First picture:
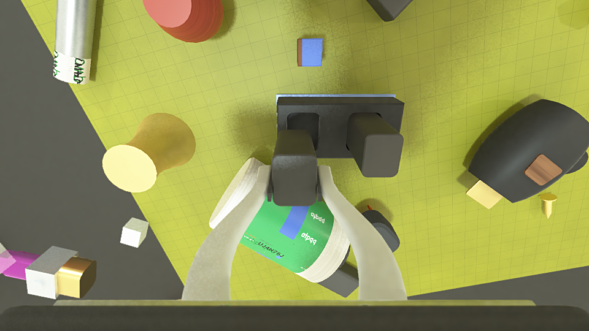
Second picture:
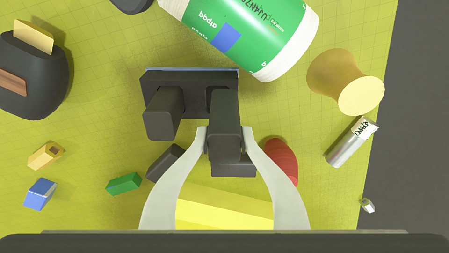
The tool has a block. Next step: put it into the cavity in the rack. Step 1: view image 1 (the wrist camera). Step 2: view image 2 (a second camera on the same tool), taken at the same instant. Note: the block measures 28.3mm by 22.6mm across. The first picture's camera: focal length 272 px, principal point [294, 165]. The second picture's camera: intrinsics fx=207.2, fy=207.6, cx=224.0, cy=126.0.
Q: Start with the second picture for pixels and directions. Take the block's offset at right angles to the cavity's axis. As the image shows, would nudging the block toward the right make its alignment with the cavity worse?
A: Yes
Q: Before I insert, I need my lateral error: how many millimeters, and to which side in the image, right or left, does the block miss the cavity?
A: 6.5 mm, right
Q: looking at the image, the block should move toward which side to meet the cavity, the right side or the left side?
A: the left side
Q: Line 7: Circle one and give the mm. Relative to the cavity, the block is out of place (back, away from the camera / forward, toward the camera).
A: Forward, toward the camera, 6.8 mm
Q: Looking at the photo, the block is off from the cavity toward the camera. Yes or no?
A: Yes
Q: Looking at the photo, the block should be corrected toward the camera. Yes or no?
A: No
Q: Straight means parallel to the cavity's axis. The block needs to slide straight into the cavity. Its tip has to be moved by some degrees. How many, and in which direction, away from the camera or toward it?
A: 5.1 degrees, away from the camera.
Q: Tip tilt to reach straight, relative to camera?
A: 5.1° away from the camera.
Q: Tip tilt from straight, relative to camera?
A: 5.1° toward the camera.
